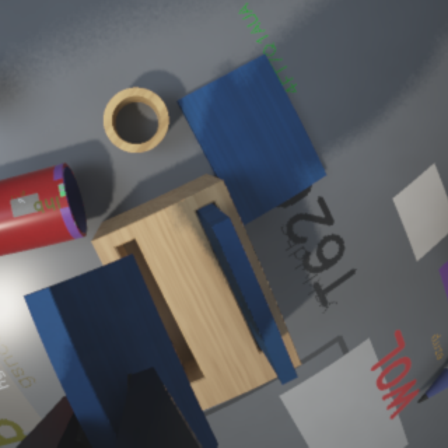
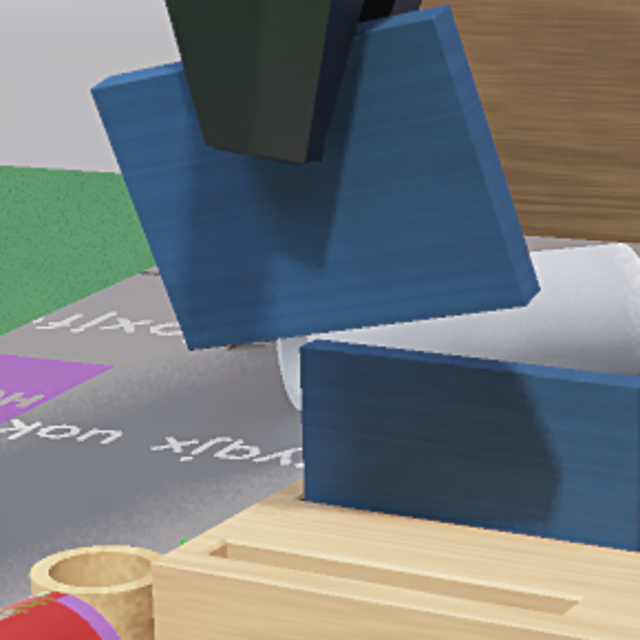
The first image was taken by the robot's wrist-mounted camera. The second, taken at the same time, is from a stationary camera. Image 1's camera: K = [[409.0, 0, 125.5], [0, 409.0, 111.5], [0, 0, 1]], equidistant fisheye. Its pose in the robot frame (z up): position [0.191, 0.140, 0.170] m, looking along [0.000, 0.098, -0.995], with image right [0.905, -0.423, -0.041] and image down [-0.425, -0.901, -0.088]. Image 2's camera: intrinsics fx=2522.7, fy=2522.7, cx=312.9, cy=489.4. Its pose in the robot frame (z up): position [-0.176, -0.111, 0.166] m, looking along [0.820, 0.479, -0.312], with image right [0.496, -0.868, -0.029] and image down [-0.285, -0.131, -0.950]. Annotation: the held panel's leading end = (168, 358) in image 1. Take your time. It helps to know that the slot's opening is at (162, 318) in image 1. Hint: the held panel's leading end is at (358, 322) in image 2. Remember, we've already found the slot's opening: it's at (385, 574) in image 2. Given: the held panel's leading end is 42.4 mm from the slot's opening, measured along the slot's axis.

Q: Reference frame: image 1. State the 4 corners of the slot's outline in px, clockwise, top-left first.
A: (115, 247), (135, 238), (205, 377), (187, 385)
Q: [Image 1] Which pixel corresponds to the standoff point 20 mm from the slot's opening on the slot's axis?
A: (165, 340)
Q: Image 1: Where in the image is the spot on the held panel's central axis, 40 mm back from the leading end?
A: (120, 427)
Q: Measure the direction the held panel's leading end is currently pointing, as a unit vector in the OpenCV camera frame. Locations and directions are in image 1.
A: [0.32, 0.19, 0.93]
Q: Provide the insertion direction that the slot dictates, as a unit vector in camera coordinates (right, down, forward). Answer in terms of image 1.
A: [0.04, 0.09, 1.00]
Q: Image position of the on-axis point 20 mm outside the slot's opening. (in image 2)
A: (383, 460)
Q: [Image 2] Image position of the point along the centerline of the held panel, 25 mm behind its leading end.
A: (309, 181)
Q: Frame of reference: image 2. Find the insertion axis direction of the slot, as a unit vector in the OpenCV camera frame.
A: [0.03, 0.95, 0.31]
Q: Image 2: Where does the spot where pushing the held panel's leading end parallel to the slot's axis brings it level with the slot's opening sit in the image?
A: (364, 566)
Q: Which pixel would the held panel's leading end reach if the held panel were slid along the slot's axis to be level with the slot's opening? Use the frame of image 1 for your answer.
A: (161, 305)
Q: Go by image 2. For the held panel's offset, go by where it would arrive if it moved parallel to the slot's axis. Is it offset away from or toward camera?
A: Away
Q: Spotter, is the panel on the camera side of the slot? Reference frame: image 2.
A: No
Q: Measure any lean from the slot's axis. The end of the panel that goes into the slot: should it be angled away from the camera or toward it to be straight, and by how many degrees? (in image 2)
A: Toward the camera, 4.6°
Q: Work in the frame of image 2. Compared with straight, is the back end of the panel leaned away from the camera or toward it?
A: Toward the camera
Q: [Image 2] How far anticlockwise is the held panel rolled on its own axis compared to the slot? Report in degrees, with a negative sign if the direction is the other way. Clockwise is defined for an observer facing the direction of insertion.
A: 0.0
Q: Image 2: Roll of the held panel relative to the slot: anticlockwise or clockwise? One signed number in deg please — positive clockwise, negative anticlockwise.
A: 0.0
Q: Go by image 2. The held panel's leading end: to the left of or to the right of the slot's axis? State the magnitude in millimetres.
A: Left, 3.6 mm
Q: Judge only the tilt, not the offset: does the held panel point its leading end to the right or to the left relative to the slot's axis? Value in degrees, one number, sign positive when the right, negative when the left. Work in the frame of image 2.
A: 17.1
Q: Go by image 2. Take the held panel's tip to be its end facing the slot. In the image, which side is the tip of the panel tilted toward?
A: Right
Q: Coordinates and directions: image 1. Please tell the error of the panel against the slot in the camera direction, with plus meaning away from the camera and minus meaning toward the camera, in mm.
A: -5.5 mm
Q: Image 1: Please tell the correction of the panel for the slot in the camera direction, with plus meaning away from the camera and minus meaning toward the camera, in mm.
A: +5.5 mm
